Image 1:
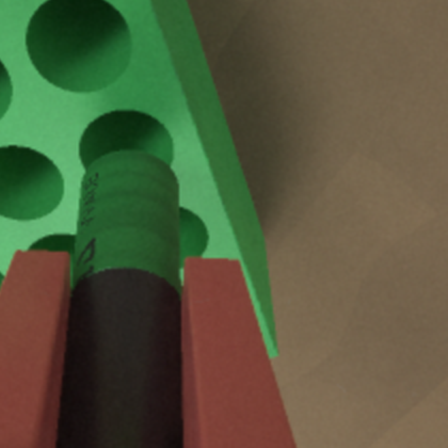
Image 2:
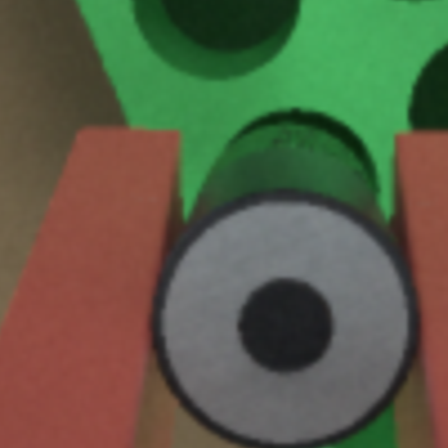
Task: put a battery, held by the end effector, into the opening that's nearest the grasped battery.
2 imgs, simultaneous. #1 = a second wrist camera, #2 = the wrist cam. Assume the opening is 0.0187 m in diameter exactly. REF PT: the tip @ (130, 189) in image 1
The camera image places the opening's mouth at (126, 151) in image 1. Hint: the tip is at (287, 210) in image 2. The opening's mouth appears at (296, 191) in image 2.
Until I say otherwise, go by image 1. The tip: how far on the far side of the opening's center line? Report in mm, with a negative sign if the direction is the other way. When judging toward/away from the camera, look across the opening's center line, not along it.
-0.2
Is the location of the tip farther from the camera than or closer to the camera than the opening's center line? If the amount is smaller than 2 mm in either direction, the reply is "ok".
ok
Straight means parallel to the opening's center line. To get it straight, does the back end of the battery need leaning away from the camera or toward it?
Toward the camera
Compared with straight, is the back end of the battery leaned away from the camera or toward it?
Away from the camera
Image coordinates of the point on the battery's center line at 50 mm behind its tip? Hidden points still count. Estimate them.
(121, 410)
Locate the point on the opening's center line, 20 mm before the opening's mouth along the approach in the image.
(122, 217)
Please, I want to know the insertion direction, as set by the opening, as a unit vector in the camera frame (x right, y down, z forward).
[0.03, -0.75, 0.66]
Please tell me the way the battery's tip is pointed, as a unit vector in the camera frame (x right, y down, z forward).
[0.03, -0.79, 0.62]
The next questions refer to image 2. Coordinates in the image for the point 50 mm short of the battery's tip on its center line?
(286, 287)
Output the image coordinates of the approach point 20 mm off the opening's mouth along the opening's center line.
(297, 222)
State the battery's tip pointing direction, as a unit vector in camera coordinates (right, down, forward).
[-0.04, -0.10, 0.99]
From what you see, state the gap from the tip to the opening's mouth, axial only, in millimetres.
11.9 mm
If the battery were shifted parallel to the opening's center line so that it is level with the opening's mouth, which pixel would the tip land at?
(286, 192)
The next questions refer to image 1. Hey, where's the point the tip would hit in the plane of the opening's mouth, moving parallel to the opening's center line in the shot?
(131, 151)
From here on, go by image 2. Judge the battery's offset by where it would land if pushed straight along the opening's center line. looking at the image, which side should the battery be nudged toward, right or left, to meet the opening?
right
